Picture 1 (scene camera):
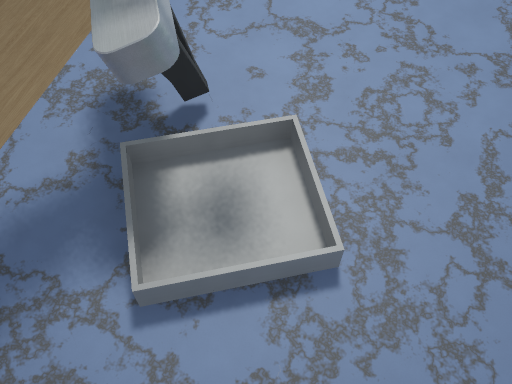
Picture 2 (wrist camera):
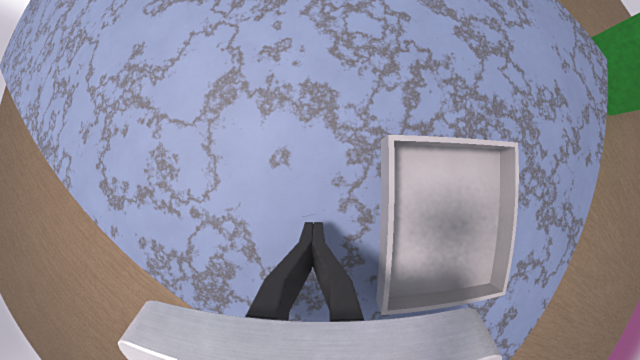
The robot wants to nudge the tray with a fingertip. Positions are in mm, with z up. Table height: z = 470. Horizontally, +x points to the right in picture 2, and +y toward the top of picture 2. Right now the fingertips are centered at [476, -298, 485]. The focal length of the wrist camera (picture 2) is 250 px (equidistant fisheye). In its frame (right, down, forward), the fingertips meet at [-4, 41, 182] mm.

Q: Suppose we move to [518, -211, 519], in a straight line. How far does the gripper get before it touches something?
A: All the way

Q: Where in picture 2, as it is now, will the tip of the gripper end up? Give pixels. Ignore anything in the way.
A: [380, 105]

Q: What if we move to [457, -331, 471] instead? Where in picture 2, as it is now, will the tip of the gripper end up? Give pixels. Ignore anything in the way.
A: [292, 270]

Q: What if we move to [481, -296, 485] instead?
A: [321, 233]

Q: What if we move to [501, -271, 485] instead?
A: [349, 199]
